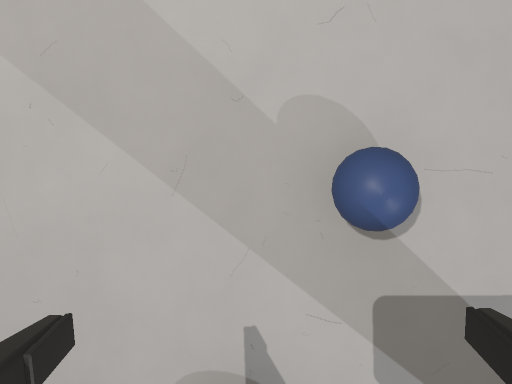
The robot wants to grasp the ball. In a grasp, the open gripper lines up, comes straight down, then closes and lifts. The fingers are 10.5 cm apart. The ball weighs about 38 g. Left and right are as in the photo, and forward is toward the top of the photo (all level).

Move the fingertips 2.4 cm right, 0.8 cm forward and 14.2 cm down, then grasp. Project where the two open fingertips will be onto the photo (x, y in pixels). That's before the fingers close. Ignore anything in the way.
(216, 204) and (399, 200)

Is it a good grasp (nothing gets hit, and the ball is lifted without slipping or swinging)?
No

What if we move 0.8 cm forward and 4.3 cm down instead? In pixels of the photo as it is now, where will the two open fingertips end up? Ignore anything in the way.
(121, 252) and (413, 247)

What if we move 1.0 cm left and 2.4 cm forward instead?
(31, 242) and (433, 234)
